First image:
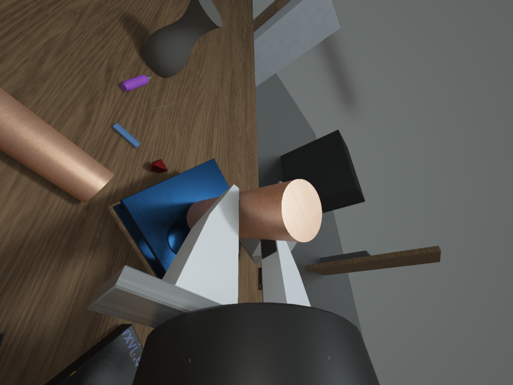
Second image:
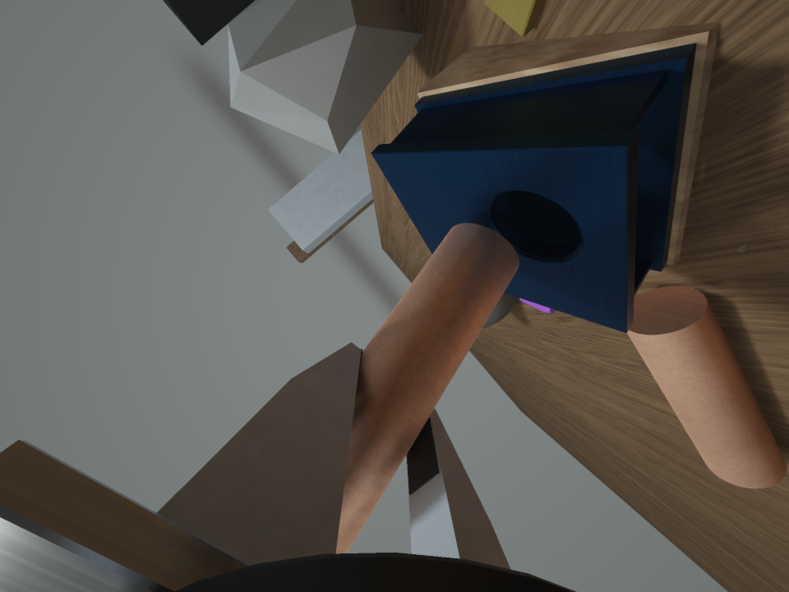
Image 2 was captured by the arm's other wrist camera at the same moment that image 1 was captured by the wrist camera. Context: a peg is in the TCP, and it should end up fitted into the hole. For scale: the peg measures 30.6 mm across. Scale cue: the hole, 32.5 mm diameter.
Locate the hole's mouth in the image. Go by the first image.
(187, 236)
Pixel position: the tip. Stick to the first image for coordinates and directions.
(203, 217)
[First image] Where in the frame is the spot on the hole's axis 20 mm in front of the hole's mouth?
(198, 235)
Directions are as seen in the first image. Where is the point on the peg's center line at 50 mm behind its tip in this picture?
(234, 215)
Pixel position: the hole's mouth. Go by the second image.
(529, 229)
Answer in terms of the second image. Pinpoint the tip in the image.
(481, 251)
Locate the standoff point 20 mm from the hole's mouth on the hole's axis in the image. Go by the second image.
(499, 272)
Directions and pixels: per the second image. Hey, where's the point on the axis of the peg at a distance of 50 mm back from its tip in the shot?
(413, 354)
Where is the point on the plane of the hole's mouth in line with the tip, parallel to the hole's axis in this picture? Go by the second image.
(492, 236)
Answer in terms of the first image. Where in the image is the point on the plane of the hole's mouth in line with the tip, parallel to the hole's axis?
(198, 218)
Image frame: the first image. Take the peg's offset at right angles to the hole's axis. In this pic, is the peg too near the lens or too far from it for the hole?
Too far
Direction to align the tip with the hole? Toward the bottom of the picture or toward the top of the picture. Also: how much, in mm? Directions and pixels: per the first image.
down, 14 mm
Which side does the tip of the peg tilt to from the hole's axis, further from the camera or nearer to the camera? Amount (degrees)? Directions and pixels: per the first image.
further, 3°
